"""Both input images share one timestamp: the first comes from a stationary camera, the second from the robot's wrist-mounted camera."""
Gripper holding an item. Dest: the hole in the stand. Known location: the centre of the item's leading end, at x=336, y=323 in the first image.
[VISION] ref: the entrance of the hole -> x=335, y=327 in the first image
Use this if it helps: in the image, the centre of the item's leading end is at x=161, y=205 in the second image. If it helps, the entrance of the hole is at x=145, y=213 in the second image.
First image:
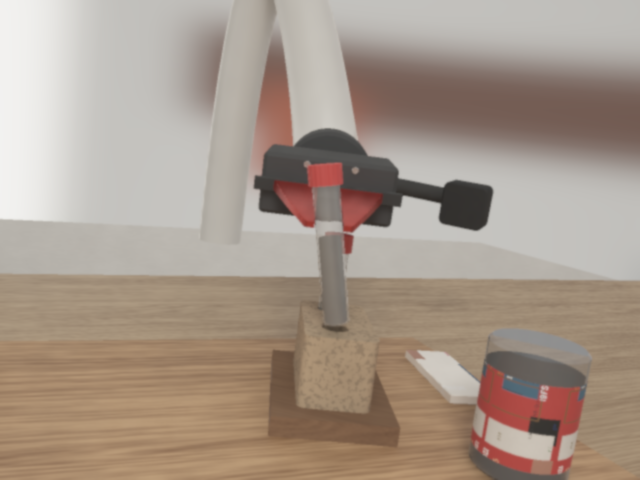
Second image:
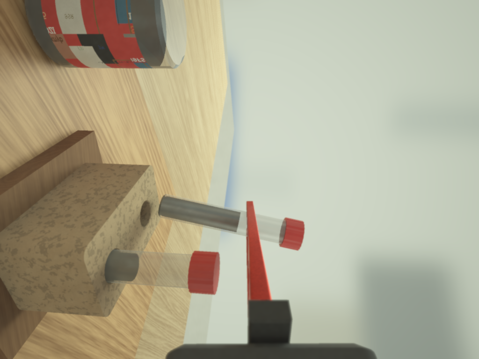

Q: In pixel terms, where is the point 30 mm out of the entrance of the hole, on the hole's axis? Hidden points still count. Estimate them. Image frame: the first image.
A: x=342, y=276
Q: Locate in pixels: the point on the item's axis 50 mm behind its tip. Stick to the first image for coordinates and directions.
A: x=329, y=232
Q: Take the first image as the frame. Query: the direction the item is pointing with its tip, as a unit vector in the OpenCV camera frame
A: [0.08, 0.99, 0.15]
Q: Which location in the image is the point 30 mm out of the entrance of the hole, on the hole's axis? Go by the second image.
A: x=196, y=216
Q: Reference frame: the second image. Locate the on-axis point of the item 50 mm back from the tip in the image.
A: x=241, y=223
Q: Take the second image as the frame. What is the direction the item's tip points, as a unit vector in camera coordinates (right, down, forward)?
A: [-0.98, -0.22, -0.01]
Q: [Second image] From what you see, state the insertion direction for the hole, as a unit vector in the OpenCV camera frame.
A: [-1.00, -0.04, 0.09]
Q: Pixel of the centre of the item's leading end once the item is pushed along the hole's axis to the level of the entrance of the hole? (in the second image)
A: x=152, y=204
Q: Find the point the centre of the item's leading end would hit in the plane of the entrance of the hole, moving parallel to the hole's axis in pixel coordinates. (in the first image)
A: x=334, y=333
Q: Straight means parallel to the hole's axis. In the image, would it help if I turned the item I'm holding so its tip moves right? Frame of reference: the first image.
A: No
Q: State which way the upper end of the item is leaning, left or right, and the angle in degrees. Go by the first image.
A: Left, 11.5 degrees
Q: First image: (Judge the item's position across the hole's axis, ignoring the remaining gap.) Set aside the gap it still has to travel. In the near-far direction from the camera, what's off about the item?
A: It's too near the camera.
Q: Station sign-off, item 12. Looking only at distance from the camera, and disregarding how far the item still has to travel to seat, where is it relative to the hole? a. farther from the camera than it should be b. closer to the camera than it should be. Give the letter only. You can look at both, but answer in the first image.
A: b
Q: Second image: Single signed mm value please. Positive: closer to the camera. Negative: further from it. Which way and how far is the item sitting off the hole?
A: -9.3
